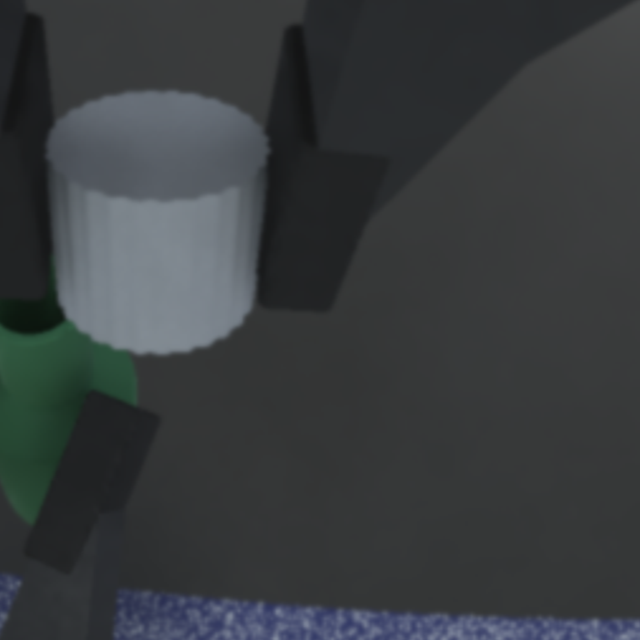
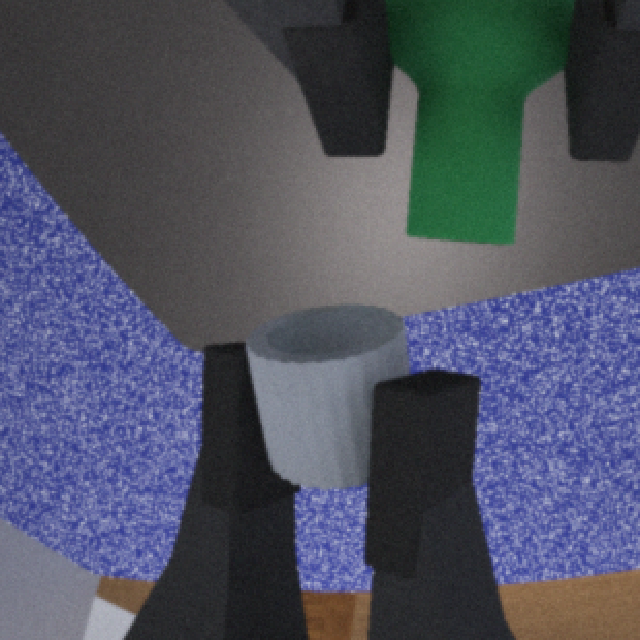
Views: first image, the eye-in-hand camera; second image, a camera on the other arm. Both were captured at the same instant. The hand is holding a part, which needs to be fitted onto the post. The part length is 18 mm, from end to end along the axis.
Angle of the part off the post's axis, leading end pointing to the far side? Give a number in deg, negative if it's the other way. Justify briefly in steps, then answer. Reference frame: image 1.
If it were straight, the part would be seen about 33° from end-on
It's seen about 50° from end-on
Its rear end leans 50 - 33 = 17° to the far side, so its leading end points to the near side
So: -17

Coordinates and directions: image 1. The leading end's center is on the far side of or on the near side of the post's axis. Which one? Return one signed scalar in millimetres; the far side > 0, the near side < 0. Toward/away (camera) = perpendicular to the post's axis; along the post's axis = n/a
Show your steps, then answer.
Image 1: leading end at [156, 285], post at [32, 295]
Image 2: leading end at [324, 330], post at [459, 240]
Let g be the gap along the axis, d the offset away from image 1's camera, and s the offset to the right in image 1
s ≈ 14.5 mm
In image 1 it looks -1.5 mm out along the axis: 0.54 g + 0.83 d - 0.11 s = -1.5
In image 2 it looks 13.3 mm out along the axis: 1.0 g + 0.02 d + 0.01 s = 13.3
Solving: g = 13.3 mm, d = -8.6 mm
So: -8.6

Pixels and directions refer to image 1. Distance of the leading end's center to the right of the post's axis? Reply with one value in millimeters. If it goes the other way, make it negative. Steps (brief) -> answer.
Leading end at [156, 285], post at [32, 295]
Gap along the axis ≈ 13.3 mm
Pushed straight on, it lands at [153, 343]
Its miss has a component of 116.6 px right
Scale that way ≈ 8.03 px/mm
Offset = 116.6 / 8.03 = 14.5 mm
So: 14.5
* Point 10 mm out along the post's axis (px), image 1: [23, 250]
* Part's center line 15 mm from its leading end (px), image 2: [340, 429]
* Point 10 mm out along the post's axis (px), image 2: [453, 318]
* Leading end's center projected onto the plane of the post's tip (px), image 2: [332, 230]

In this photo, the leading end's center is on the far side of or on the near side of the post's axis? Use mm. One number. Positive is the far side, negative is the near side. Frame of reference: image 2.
2.5

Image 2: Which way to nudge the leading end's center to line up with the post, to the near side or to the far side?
Near side
